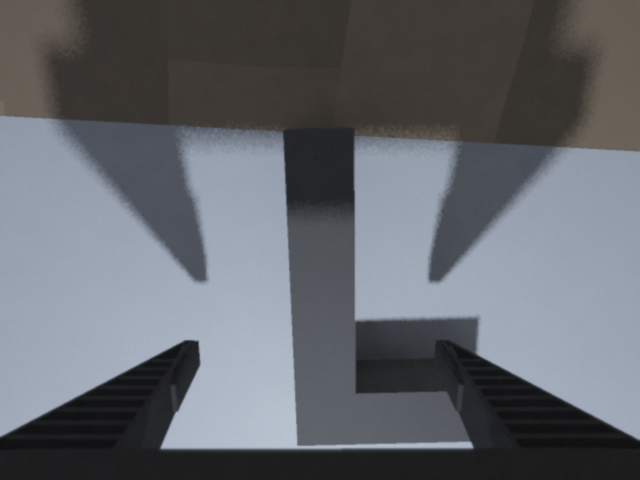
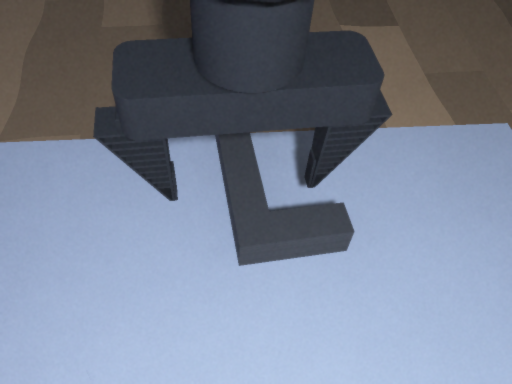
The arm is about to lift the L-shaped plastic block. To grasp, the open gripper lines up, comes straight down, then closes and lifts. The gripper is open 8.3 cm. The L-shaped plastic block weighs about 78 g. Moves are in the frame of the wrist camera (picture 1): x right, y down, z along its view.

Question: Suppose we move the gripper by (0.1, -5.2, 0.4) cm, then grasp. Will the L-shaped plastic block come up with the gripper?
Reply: Yes

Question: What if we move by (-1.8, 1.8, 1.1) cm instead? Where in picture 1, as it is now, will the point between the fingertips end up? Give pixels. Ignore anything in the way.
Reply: (269, 391)
